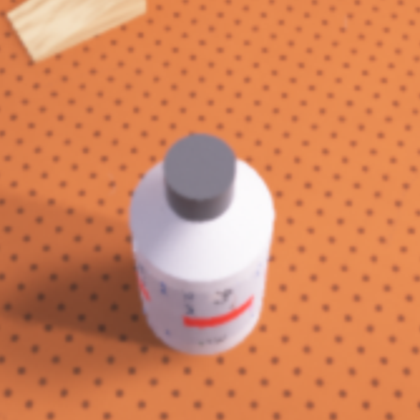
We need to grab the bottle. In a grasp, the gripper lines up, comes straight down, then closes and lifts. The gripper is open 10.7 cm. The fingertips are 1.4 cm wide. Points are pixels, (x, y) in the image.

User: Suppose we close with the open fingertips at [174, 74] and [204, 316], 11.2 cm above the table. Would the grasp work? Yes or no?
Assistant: Yes
